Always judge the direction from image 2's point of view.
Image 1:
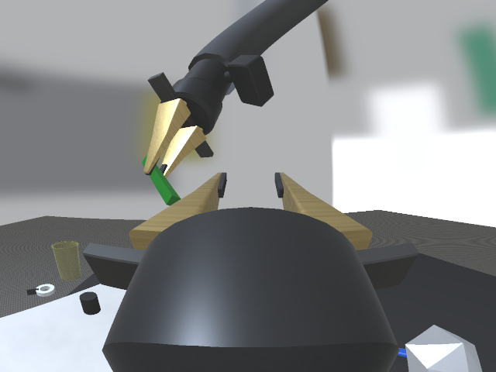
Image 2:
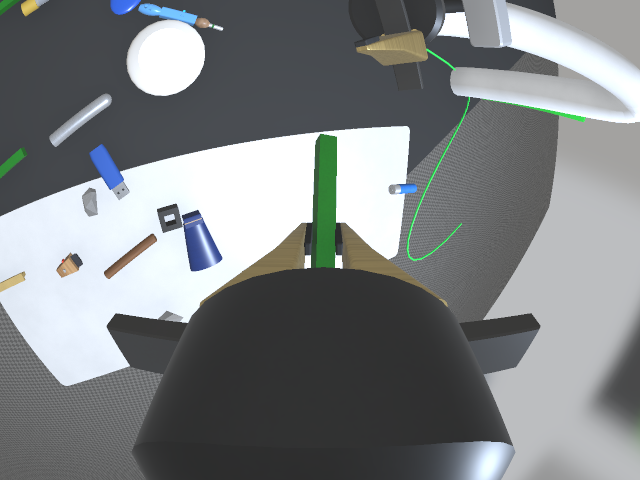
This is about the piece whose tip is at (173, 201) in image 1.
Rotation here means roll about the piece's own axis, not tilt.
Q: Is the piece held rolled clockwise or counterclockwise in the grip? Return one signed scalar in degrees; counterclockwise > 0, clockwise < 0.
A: -17.9
